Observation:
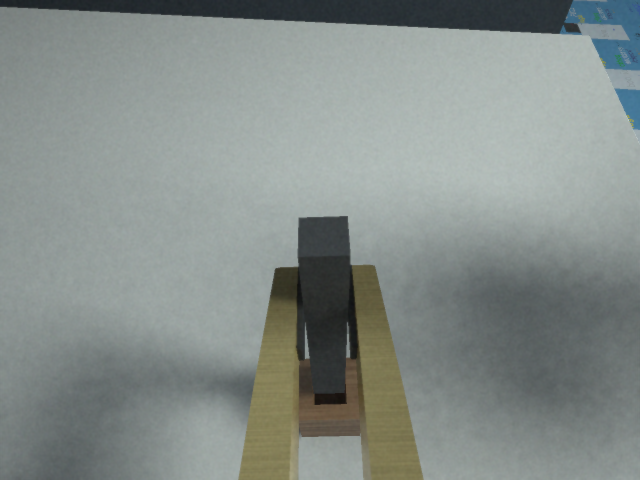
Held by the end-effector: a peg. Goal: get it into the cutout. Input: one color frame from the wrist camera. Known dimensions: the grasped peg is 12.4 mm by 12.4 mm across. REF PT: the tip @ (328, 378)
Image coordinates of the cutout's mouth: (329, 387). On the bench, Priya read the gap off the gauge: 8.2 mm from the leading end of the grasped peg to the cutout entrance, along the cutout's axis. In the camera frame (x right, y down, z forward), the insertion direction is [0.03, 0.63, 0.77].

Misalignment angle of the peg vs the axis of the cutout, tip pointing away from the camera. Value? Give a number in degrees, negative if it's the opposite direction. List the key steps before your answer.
If it were straight, the peg would be seen about 21° from end-on
It's seen about 21° from end-on
Its top leans 21 - 21 = 0°
=> 0
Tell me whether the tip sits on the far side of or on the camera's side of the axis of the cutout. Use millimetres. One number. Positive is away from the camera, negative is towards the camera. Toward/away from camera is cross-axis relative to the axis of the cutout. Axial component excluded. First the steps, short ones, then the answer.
Tip at (328, 378), cutout at (329, 387)
Gap along the axis ≈ 8.2 mm
Pushed straight in, it lands at (329, 385)
Its miss has a component of 2.0 px away from the camera
Scale that way ≈ 2.35 px/mm
Offset = 2.0 / 2.35 = 0.9 mm
=> +0.9
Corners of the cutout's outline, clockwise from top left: (312, 371), (345, 370), (346, 404), (312, 404)
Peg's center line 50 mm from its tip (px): (326, 318)
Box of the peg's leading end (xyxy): [313, 363, 344, 393]
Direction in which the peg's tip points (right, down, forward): [0.03, 0.63, 0.78]
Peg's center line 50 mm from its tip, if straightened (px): (326, 318)
